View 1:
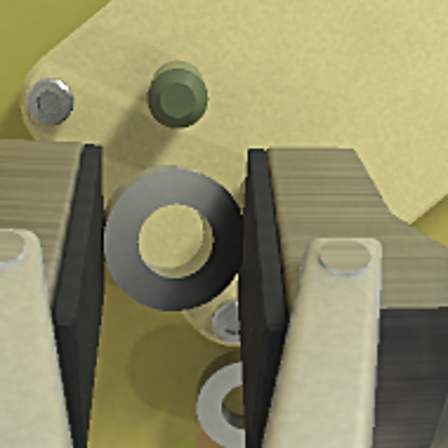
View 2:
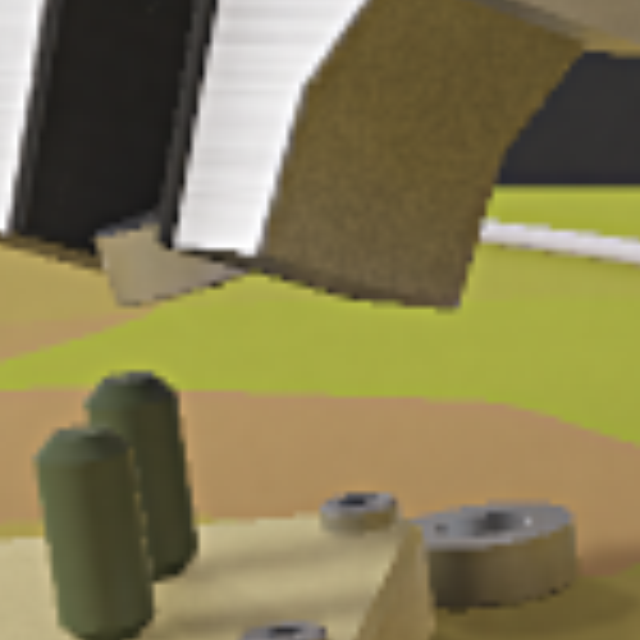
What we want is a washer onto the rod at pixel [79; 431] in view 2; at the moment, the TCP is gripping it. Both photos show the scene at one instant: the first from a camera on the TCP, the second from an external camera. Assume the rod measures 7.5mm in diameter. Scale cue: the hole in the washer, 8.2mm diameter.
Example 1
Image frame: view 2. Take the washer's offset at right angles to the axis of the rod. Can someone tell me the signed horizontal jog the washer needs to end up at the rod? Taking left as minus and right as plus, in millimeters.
-12 mm

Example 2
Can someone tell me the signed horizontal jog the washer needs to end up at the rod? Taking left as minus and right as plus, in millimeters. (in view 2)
-12 mm

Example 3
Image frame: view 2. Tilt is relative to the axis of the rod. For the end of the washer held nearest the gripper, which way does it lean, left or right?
left

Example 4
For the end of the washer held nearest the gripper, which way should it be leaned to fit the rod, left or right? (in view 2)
right

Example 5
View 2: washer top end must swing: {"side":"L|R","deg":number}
{"side":"R","deg":10.1}

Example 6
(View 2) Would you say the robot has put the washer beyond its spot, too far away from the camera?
Yes

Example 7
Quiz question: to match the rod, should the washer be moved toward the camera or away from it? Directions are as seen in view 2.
Toward it

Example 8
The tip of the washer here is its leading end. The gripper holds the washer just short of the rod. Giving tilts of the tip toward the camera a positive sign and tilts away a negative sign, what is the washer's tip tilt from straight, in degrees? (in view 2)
+4.2°

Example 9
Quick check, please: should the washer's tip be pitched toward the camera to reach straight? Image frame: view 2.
No
